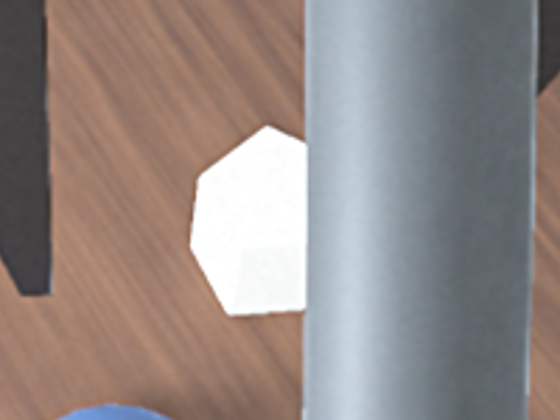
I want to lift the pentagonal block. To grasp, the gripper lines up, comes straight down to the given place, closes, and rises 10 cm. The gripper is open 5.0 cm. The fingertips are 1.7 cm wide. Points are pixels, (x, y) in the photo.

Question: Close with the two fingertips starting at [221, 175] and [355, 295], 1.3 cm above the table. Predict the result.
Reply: It's held firmly, and lifts cleanly.
